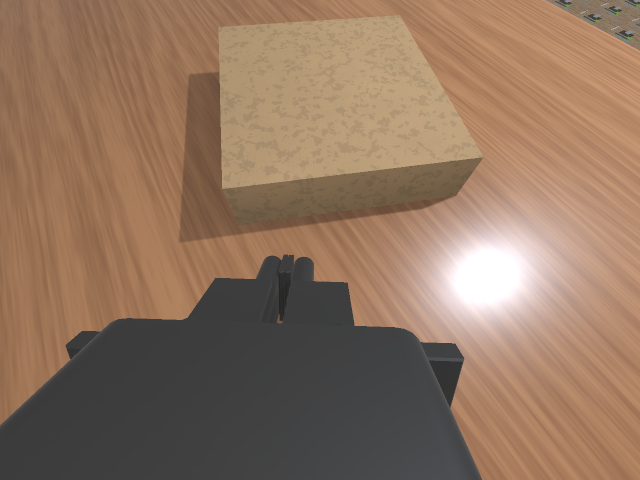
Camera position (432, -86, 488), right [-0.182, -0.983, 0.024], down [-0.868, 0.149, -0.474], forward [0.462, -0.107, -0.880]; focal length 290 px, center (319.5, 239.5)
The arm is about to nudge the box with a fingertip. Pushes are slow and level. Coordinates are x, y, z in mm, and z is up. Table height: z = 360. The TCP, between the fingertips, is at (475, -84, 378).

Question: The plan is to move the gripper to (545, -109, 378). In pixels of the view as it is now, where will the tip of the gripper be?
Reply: (318, 146)

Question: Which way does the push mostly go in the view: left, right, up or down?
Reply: up

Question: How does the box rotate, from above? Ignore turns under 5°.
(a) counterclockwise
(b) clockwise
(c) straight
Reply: c
